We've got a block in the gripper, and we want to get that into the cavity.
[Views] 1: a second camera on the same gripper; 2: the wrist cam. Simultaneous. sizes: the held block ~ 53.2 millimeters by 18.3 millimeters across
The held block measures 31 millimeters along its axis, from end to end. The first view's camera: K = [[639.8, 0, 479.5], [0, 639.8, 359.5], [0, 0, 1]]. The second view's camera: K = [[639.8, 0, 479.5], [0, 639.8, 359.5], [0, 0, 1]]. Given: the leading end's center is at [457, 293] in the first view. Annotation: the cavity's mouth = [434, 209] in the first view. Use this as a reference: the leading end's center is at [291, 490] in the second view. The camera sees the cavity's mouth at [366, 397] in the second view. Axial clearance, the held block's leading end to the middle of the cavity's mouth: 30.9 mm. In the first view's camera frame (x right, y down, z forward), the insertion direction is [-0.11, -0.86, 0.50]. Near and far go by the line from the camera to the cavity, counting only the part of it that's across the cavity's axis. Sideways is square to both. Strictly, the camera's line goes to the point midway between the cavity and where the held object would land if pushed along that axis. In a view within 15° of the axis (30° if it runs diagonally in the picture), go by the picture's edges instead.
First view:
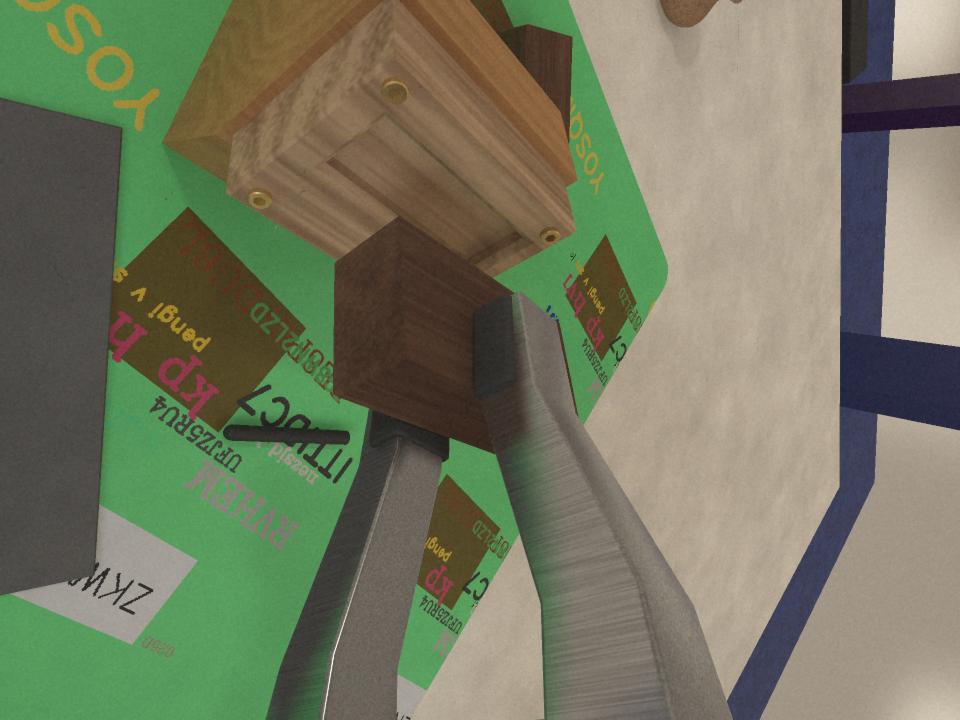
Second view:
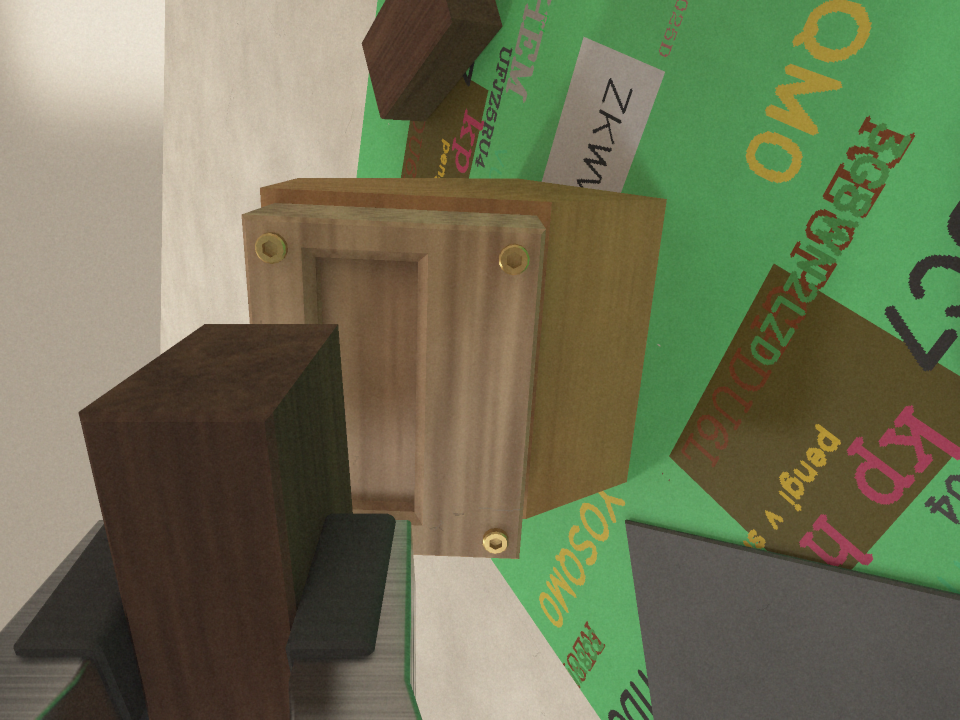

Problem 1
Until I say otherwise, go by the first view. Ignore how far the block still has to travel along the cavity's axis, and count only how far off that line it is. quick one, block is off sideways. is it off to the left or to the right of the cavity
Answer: to the right
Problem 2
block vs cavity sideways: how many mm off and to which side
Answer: 4 mm, right
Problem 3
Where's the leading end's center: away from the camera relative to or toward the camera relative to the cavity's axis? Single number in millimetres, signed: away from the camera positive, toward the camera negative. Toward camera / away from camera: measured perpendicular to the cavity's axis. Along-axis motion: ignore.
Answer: -6
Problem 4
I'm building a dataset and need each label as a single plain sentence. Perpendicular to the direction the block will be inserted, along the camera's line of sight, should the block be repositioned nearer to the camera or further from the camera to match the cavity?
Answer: It should be repositioned further from the camera.
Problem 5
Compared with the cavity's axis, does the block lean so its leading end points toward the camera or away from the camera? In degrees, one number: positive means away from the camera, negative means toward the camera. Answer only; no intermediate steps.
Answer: 0.0
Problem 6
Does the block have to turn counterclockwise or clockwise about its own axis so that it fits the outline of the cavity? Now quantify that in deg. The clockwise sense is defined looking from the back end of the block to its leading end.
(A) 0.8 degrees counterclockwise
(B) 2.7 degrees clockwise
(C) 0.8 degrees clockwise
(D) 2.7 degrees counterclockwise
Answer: B
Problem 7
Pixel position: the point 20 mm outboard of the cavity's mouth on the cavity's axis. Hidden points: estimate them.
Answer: [439, 271]
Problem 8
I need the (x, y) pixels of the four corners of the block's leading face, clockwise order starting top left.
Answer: [339, 259], [399, 216], [555, 320], [500, 349]
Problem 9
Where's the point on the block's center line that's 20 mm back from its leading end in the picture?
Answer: [466, 372]
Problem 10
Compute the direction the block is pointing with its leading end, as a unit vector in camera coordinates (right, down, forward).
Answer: [-0.11, -0.86, 0.50]
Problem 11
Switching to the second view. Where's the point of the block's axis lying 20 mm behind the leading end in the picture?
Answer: [246, 576]
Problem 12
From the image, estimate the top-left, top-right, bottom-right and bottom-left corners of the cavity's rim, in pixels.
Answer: [312, 259], [417, 263], [413, 517], [323, 513]
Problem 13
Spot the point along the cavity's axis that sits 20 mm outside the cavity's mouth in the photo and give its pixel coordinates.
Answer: [346, 444]
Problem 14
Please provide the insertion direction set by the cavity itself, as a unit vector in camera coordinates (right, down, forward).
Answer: [0.00, -0.34, 0.94]
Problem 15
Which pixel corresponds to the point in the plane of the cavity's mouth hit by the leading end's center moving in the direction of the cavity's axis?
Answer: [335, 407]
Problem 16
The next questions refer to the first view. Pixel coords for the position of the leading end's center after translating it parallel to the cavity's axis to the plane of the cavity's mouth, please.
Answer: [446, 191]
